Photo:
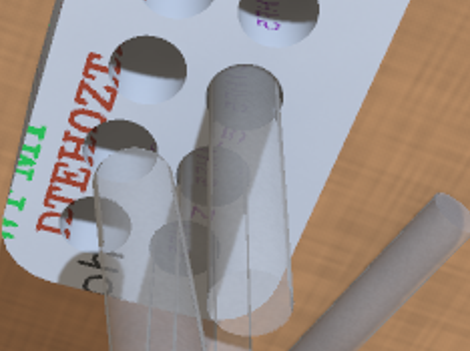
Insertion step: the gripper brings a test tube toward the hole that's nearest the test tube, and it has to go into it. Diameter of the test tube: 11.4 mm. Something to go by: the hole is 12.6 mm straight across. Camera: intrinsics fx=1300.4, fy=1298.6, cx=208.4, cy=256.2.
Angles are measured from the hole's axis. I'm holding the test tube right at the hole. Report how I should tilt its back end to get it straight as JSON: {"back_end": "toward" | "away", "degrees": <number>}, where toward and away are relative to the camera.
{"back_end": "away", "degrees": 2}
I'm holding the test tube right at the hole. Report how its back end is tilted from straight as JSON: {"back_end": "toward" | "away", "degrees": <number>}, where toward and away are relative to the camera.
{"back_end": "toward", "degrees": 2}
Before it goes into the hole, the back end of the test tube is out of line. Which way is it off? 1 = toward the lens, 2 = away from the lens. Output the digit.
1
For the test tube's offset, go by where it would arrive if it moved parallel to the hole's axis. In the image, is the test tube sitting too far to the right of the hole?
No
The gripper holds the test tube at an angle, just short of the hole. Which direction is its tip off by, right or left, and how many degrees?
Left, 8 degrees
